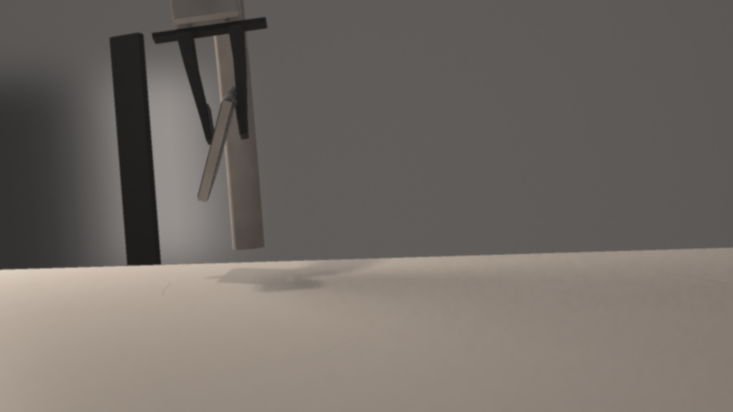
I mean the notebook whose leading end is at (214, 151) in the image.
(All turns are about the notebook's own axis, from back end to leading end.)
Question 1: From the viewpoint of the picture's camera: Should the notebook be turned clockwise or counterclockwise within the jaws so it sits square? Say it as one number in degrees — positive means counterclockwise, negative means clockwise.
24.4

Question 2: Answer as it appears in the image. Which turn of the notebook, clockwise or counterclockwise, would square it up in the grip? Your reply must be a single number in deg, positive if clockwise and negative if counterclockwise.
-24.4

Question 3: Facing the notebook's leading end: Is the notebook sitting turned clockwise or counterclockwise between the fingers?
clockwise

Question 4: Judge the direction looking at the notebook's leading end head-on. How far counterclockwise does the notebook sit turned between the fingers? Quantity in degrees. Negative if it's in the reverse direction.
-24.4
